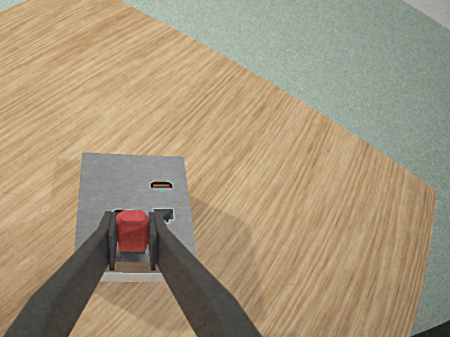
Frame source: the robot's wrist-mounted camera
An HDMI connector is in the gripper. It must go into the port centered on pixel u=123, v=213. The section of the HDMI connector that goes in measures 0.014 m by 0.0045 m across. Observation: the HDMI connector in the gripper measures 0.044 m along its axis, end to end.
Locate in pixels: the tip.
(132, 251)

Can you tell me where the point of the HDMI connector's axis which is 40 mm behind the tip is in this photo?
(132, 219)

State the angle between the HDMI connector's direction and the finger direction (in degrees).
50°

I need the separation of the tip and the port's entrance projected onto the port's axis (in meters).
0.0019 m

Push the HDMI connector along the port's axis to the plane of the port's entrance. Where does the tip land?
(132, 252)

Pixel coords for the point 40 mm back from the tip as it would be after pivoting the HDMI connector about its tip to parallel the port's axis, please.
(140, 222)

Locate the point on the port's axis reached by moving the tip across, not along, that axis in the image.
(124, 212)

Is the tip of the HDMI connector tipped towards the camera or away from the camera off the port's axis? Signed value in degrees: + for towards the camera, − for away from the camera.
1

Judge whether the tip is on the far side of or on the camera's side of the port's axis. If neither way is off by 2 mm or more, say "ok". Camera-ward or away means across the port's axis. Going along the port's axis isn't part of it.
camera's side

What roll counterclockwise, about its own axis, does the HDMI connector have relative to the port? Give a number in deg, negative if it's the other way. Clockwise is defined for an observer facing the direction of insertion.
-1

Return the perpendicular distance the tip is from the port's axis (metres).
0.0267 m
